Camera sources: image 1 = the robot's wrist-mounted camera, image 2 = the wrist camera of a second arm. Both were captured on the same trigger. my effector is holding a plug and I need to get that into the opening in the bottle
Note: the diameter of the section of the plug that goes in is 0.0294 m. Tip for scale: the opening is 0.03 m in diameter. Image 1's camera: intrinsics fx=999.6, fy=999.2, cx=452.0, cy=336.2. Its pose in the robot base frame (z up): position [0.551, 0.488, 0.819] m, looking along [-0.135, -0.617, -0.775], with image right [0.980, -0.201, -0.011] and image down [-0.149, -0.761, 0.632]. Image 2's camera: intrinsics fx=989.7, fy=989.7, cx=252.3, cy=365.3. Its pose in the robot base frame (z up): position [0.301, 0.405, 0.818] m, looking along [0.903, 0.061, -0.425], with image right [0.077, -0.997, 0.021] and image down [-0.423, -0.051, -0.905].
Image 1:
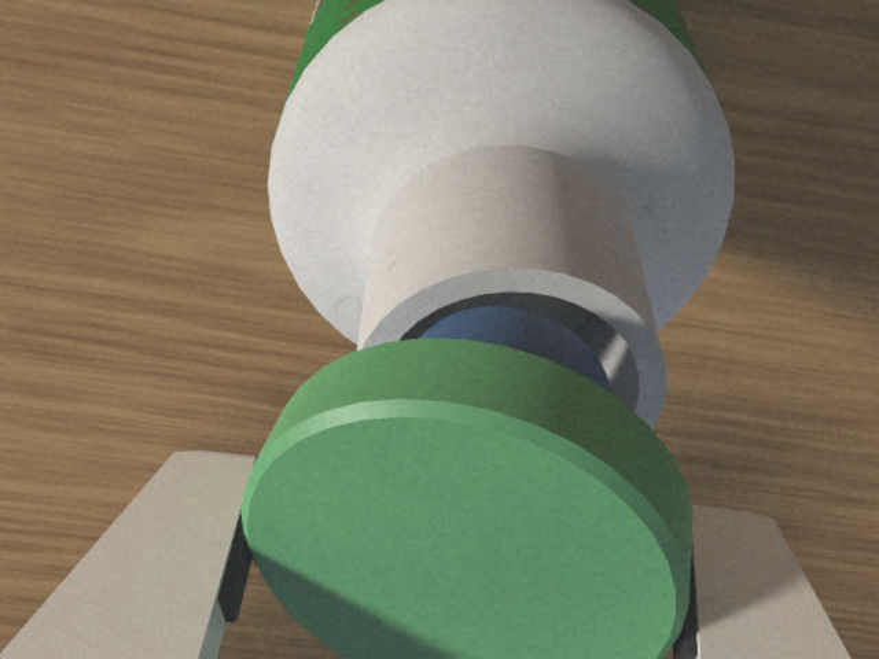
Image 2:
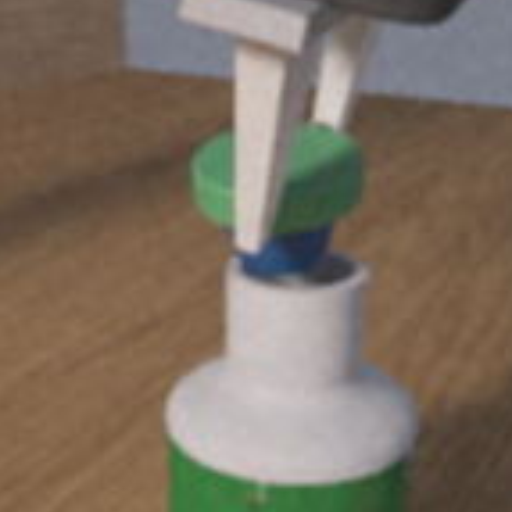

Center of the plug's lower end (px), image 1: (508, 389)
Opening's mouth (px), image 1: (509, 395)
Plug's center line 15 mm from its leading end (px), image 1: (480, 487)
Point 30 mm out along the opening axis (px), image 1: (520, 615)
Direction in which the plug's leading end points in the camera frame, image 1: [0.23, -0.61, 0.76]
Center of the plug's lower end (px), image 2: (282, 252)
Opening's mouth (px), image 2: (297, 267)
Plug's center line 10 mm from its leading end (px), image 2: (280, 217)
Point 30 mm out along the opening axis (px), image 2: (302, 150)
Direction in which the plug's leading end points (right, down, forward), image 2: [0.05, 0.80, 0.60]
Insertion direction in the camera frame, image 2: [-0.02, 0.90, 0.43]
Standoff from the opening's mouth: 3.6 mm
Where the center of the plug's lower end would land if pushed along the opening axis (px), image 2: (281, 266)
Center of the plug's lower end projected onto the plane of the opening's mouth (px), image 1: (507, 368)
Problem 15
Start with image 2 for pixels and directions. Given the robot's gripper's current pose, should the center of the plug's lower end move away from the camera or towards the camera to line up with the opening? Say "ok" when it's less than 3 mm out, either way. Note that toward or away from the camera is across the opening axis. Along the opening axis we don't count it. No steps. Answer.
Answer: ok
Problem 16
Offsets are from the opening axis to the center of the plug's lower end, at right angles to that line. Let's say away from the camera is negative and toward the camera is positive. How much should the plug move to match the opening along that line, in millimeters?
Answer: +0.6 mm
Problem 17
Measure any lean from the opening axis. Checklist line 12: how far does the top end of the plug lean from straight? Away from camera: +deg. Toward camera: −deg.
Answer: -12°
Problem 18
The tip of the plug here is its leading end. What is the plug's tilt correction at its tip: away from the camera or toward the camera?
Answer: The tip needs 12° toward the camera.
